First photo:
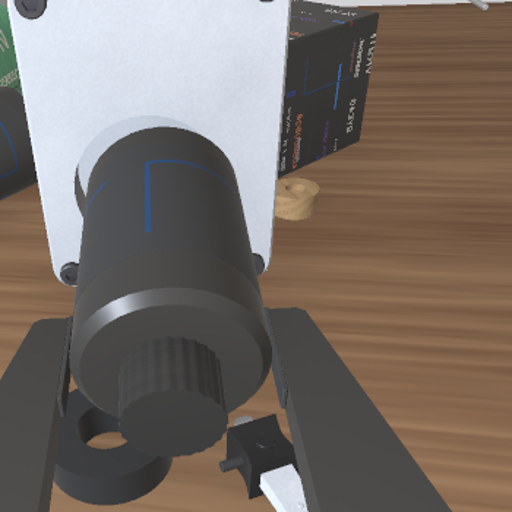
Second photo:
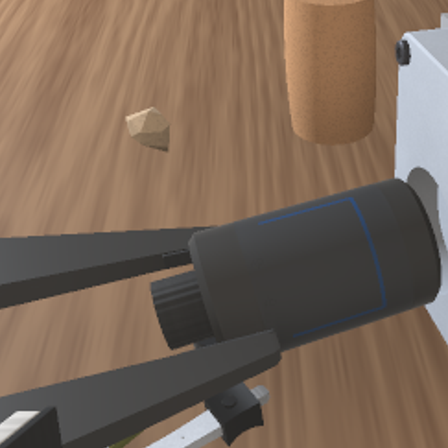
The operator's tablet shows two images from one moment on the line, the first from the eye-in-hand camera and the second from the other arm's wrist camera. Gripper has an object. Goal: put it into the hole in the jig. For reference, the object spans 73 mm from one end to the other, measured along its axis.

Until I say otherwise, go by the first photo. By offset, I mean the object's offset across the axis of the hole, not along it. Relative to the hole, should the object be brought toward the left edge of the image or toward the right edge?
It should be brought toward the left edge.
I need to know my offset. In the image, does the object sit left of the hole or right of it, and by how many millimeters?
Right of it, 3 mm
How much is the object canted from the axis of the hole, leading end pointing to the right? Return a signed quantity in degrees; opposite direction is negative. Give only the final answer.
0
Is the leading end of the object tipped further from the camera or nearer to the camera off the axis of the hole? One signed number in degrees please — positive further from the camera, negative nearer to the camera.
-6
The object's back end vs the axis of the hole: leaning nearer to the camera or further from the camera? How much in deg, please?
6 deg further
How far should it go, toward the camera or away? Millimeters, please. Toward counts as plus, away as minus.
-1 mm
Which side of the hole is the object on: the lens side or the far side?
the lens side
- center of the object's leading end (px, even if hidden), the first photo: (161, 193)
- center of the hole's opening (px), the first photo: (148, 189)
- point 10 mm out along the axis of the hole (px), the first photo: (148, 207)
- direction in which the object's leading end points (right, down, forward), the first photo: [0.01, -0.70, 0.71]
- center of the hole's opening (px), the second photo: (428, 231)
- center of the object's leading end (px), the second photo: (417, 238)
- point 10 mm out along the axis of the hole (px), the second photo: (396, 238)
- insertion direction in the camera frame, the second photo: [0.93, -0.21, 0.30]
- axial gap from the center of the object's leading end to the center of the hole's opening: 5 mm
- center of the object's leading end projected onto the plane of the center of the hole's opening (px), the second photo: (433, 235)
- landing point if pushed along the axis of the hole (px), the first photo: (161, 184)
